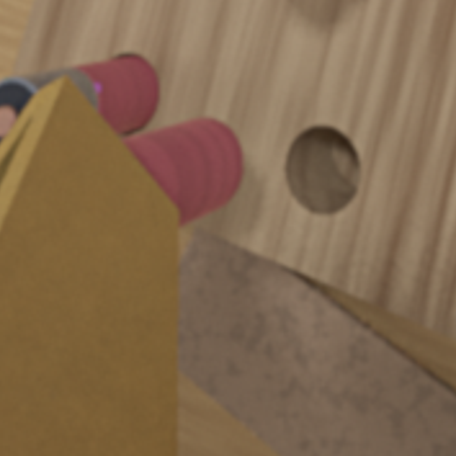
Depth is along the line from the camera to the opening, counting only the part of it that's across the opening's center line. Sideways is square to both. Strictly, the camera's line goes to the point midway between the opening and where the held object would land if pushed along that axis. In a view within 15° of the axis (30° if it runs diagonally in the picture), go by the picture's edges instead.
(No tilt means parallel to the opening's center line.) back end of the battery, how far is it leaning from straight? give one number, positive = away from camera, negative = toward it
-3°
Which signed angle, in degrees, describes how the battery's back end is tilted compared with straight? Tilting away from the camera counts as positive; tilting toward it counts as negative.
-3°
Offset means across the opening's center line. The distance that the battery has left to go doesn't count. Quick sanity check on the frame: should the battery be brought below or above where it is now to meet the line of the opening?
Below
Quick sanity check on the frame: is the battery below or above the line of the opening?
Above
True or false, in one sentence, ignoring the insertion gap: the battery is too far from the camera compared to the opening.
True, it is too far from the camera.
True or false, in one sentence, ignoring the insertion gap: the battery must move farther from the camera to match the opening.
False, it must not move farther from the camera.
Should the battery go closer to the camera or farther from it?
Closer
